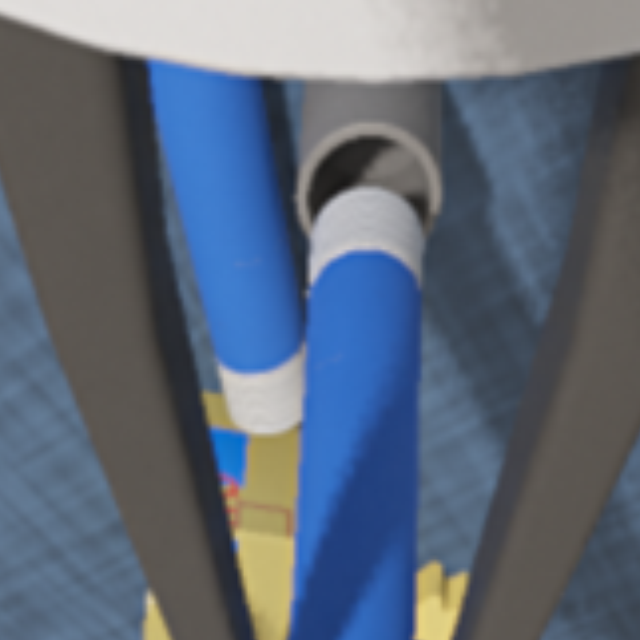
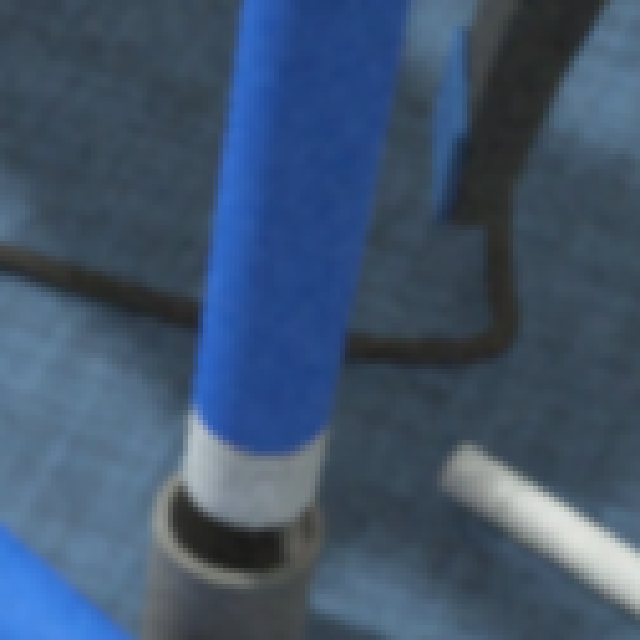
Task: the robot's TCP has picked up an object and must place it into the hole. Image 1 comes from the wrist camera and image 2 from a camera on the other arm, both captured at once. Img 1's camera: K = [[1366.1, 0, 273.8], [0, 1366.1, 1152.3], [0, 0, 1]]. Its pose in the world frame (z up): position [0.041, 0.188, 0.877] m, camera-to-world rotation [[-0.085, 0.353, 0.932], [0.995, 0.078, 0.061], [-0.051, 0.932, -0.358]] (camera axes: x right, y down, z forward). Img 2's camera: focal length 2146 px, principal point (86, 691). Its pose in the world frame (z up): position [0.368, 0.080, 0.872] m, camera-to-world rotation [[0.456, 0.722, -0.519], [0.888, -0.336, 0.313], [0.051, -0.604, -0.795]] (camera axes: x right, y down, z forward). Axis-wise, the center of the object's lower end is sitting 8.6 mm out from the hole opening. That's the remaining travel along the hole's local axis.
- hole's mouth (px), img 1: (368, 200)
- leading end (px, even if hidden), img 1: (367, 240)
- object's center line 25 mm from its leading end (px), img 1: (363, 346)
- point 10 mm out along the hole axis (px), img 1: (367, 241)
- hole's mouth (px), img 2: (239, 518)
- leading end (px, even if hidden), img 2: (250, 481)
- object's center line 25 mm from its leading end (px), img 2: (271, 351)
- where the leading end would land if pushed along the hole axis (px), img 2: (243, 522)
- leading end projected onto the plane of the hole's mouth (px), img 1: (368, 205)
